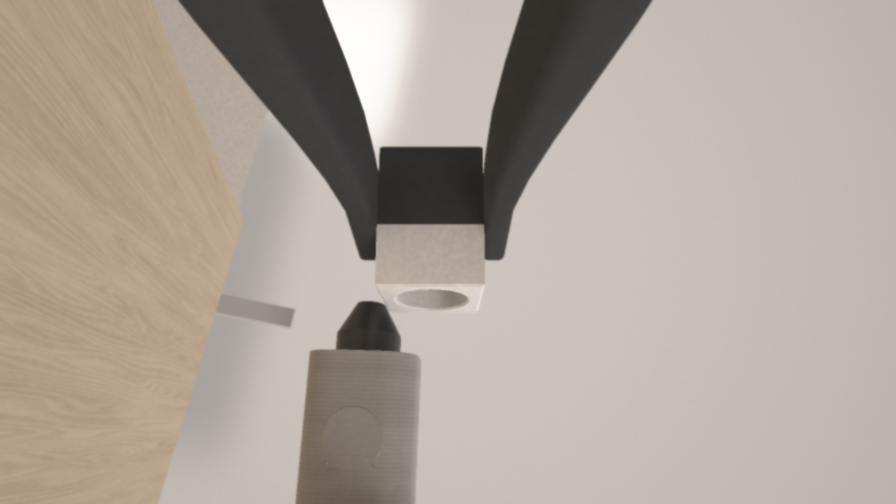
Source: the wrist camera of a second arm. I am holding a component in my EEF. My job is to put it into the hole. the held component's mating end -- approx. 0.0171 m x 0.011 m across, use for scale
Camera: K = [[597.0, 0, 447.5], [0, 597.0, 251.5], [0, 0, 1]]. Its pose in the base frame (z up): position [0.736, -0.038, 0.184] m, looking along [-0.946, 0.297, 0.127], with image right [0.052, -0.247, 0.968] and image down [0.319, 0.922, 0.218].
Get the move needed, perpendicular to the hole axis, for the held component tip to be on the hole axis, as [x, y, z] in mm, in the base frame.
[2.8, -4.1, 9.9]
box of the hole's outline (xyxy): [396, 289, 467, 310]
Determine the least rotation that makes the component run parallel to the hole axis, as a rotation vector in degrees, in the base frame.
[2, -1, 0]
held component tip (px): (371,305)
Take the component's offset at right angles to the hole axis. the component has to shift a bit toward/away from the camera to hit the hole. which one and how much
toward, 4 mm
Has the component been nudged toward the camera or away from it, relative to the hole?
Away from it
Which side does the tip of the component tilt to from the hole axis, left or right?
right
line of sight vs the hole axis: 78.9 degrees
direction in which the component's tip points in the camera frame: [0.03, -0.96, 0.27]
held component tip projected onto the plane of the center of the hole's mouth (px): (371,303)
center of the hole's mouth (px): (431,300)
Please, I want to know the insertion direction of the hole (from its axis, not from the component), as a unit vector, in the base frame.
[-0.56, -0.81, -0.18]
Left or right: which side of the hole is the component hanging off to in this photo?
left
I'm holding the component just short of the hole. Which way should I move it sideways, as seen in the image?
Right.
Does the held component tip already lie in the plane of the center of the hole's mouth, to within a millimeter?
yes
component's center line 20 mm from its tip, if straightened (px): (367,422)
